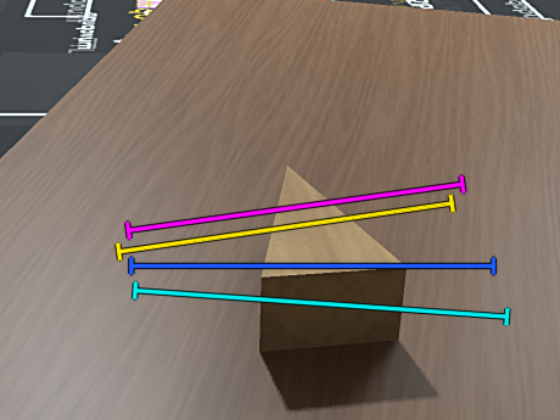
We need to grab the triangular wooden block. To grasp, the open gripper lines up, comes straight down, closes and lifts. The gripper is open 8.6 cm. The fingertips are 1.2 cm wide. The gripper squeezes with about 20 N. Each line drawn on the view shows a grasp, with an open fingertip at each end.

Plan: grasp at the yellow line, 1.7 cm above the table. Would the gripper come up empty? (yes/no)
no
